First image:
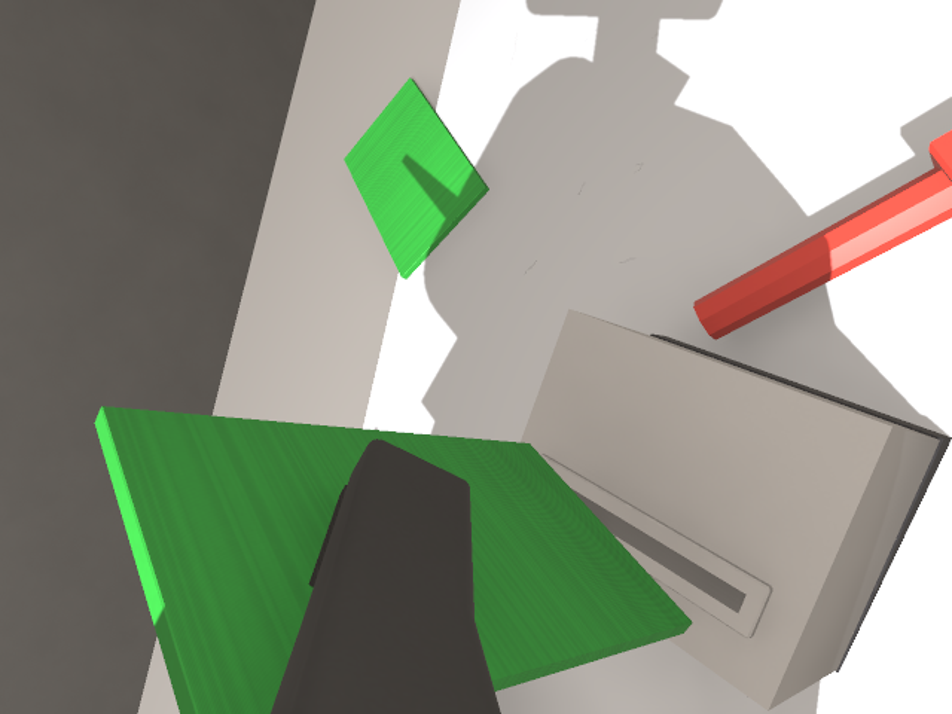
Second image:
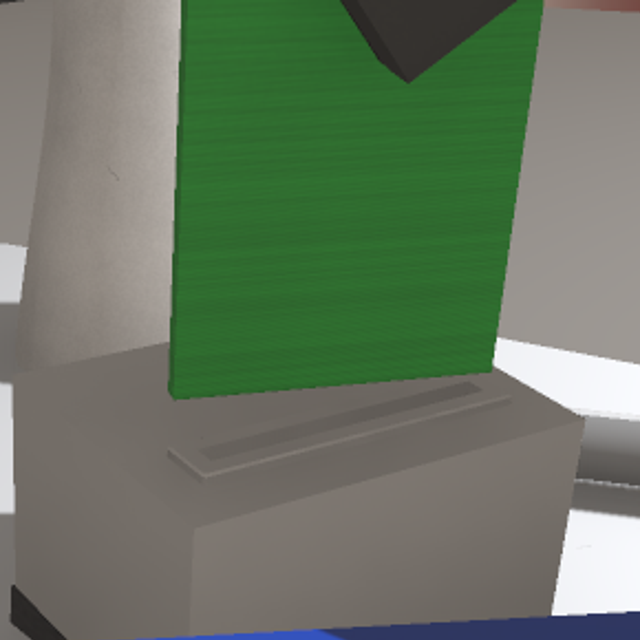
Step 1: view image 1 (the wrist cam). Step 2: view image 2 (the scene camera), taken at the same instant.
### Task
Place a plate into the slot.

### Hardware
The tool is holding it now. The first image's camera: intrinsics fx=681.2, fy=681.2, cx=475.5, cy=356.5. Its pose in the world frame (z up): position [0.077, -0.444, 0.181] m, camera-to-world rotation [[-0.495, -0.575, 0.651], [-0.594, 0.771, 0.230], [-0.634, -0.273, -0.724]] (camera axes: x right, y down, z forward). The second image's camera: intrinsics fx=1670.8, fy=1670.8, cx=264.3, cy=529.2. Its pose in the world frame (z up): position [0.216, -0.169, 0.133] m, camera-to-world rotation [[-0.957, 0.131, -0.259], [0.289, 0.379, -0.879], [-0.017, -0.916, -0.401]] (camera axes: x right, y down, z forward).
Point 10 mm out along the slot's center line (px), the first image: [603, 536]
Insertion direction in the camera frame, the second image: [-0.06, 0.86, 0.50]
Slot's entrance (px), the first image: [629, 533]
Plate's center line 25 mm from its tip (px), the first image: [522, 532]
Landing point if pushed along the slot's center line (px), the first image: [616, 526]
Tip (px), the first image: [598, 527]
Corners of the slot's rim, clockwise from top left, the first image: [543, 471], [746, 594], [738, 613], [538, 486]
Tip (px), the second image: [333, 382]
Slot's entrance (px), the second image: [347, 418]
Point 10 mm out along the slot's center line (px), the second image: [352, 360]
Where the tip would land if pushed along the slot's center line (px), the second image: [330, 423]
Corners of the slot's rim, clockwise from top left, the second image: [196, 449], [468, 381], [484, 390], [211, 460]
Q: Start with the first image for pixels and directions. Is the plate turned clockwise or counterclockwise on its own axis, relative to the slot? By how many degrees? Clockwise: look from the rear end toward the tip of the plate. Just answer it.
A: 16° clockwise
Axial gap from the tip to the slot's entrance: 7.0 mm
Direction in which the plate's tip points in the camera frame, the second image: [-0.06, 0.86, 0.50]
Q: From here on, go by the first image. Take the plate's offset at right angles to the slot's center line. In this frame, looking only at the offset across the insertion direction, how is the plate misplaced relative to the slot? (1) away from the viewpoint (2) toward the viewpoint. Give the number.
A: 1
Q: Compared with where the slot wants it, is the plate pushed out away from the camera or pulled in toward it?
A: Pushed out
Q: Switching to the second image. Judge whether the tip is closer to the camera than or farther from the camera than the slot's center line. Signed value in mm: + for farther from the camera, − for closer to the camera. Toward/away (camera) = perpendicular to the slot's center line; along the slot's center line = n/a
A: -2.2
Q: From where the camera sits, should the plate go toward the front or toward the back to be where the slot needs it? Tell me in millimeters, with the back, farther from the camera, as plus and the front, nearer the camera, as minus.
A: +2.2 mm
